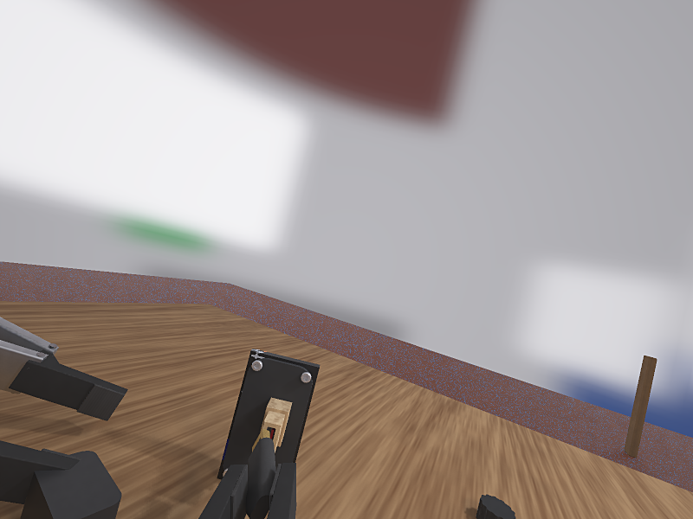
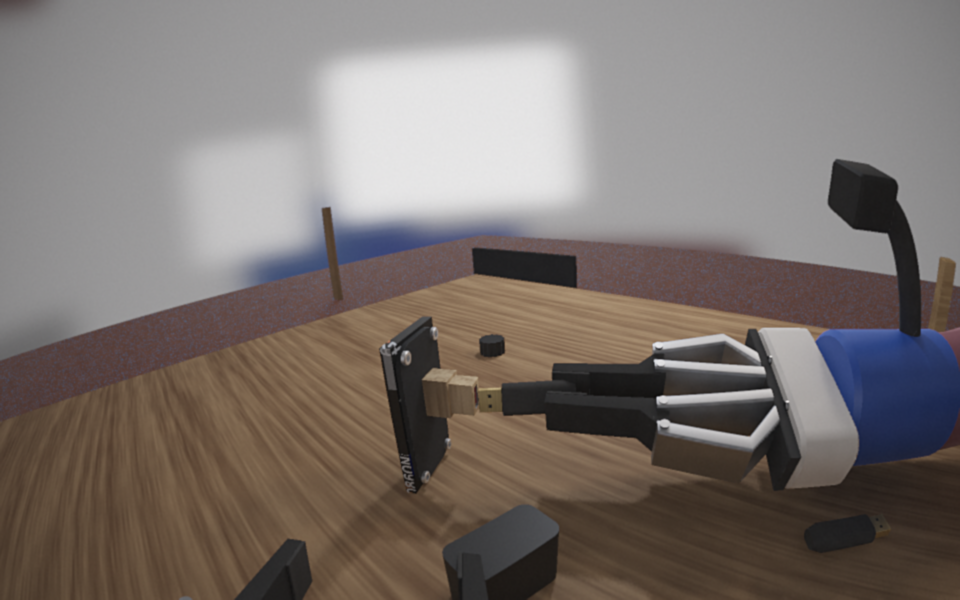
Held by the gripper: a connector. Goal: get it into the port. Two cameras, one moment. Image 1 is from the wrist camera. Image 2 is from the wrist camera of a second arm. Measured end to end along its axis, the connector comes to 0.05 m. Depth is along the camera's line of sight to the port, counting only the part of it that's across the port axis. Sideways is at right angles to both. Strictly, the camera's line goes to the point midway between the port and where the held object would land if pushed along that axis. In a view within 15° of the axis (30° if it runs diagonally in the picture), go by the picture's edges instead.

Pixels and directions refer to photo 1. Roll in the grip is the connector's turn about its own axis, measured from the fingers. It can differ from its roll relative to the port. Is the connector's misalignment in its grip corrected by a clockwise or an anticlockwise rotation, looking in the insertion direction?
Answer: Anticlockwise
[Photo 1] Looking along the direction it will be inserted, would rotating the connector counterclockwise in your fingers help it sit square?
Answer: Yes
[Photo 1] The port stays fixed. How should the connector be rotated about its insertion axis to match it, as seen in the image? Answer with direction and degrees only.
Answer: counterclockwise 16 degrees
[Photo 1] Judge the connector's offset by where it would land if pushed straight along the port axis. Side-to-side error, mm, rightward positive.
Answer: -4.2 mm
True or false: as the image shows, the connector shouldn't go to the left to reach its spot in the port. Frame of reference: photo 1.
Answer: True
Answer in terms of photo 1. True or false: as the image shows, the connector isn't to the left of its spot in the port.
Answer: False
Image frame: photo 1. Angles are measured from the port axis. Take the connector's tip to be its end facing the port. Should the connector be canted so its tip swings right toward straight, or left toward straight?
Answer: Right
